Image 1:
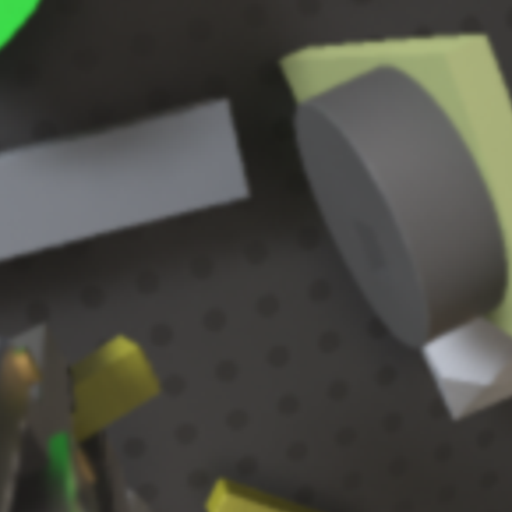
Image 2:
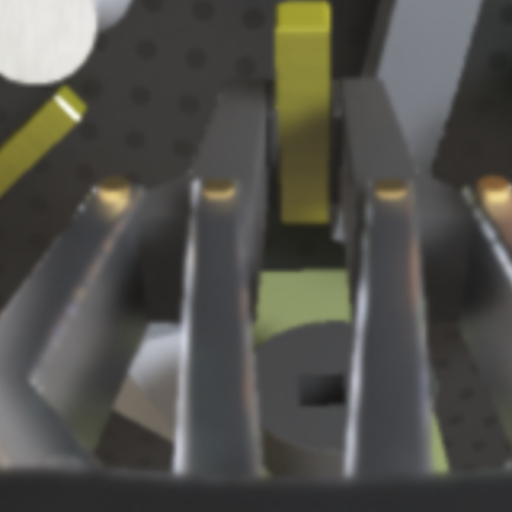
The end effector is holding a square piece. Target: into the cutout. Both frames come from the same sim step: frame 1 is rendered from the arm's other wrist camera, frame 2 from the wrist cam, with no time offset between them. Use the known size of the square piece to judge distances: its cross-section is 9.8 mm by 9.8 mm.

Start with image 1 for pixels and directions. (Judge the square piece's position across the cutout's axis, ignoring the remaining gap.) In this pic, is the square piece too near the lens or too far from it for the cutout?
Too far
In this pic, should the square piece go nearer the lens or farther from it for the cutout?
Nearer
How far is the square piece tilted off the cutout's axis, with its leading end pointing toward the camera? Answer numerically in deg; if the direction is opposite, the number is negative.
-14
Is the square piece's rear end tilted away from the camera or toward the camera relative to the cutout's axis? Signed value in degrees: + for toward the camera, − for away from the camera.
+14
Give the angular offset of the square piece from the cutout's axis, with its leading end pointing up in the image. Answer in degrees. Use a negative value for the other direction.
+6
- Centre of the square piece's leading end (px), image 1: [143, 361]
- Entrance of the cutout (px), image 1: [372, 251]
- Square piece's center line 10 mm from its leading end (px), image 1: [97, 389]
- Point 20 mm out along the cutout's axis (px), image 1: [271, 301]
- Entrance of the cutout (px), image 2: [321, 389]
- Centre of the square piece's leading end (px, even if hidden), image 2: [305, 208]
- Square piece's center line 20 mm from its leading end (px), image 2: [304, 139]
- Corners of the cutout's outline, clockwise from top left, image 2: [297, 374], [343, 373], [346, 404], [299, 406]
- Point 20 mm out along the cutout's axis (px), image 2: [322, 326]
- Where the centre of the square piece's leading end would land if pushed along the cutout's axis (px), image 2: [305, 360]
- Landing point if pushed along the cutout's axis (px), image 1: [359, 256]
